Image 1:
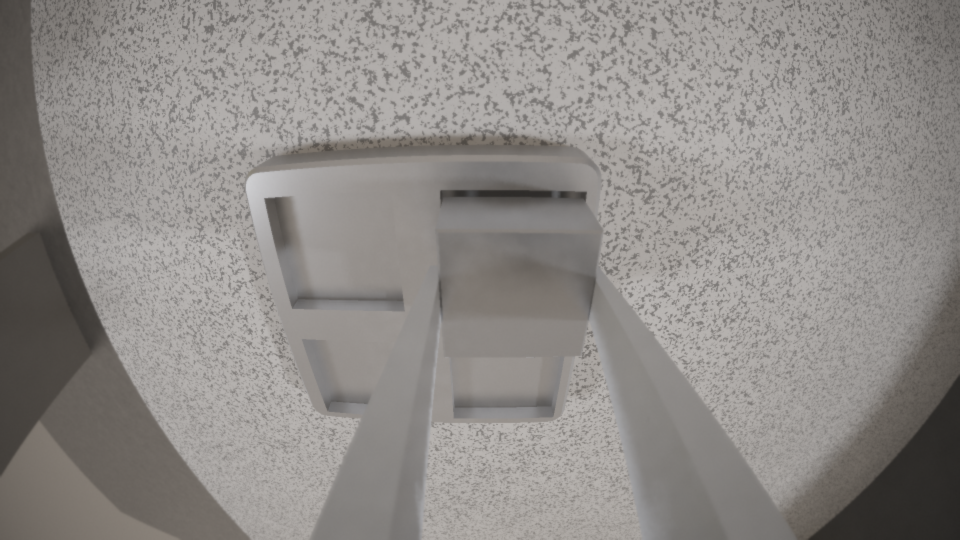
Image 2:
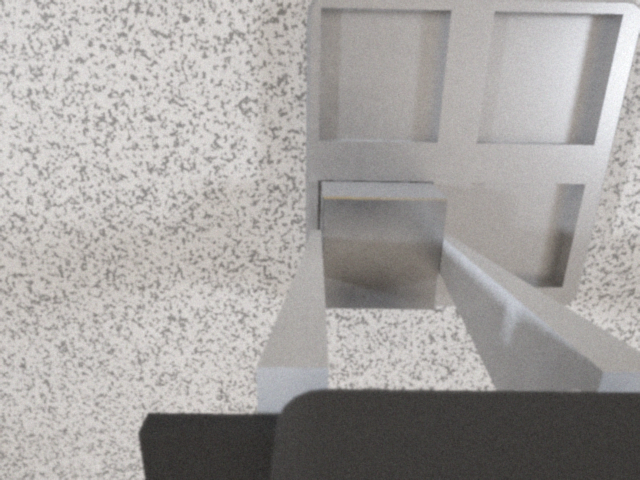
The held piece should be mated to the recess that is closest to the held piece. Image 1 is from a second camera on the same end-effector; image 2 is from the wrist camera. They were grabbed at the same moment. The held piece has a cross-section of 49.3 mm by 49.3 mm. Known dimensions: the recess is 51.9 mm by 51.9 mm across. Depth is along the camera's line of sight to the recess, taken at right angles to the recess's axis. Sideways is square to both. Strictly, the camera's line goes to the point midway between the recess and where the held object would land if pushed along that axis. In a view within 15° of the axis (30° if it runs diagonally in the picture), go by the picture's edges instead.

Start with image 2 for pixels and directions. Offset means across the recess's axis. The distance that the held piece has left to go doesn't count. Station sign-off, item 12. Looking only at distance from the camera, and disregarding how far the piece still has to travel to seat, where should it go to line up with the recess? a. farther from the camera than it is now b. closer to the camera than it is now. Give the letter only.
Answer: a
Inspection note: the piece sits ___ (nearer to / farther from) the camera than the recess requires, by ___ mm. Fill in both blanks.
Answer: Nearer to, 1 mm
